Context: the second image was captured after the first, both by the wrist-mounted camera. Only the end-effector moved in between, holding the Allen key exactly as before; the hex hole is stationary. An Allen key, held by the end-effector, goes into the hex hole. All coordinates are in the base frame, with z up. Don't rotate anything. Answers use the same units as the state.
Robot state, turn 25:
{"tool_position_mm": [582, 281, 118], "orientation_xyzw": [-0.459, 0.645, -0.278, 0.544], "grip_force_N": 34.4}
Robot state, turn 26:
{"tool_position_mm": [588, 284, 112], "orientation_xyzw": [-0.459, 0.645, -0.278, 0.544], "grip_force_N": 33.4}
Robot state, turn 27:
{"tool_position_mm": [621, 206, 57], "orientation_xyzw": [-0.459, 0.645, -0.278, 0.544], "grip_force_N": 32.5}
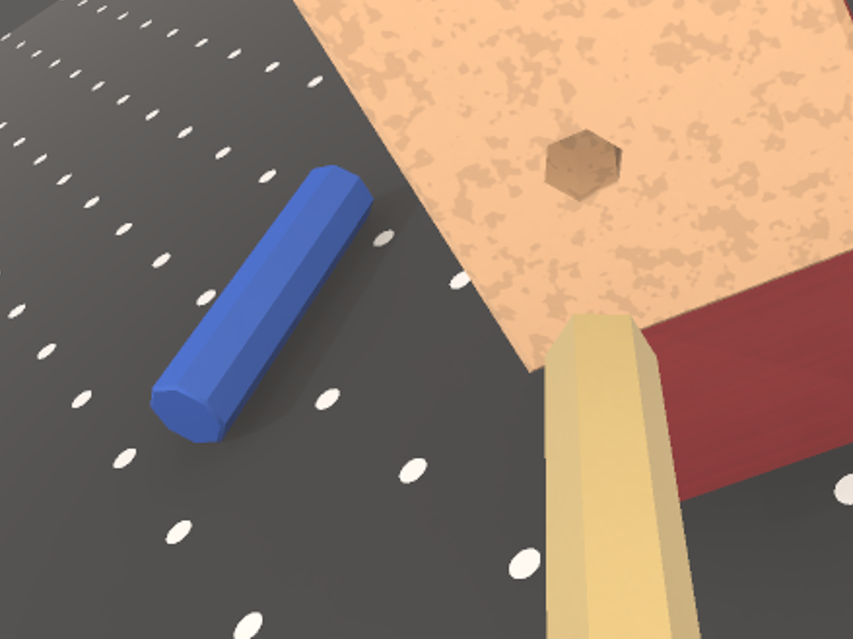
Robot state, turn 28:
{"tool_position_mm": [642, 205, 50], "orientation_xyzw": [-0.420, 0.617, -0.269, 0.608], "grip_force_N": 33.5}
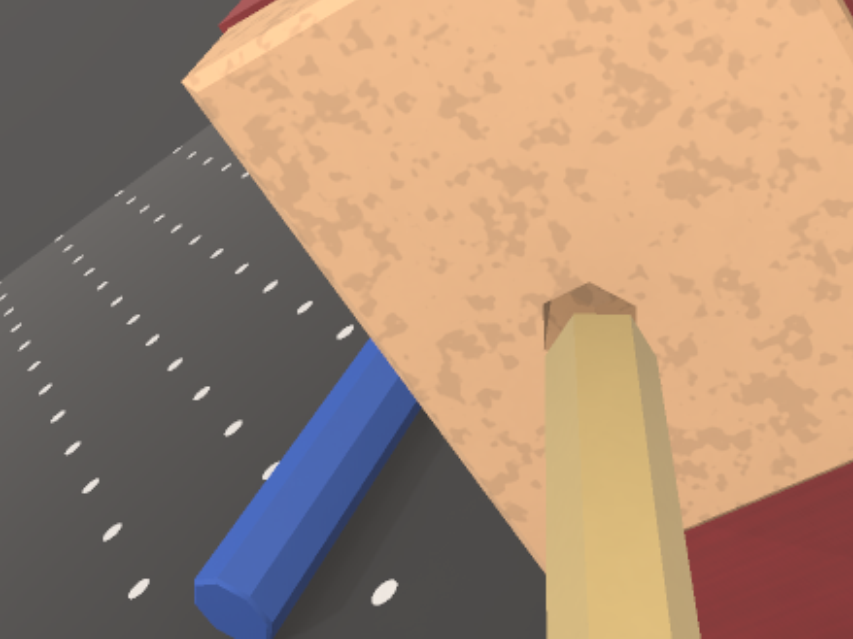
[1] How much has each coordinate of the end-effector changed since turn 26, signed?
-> [54, -79, -62]
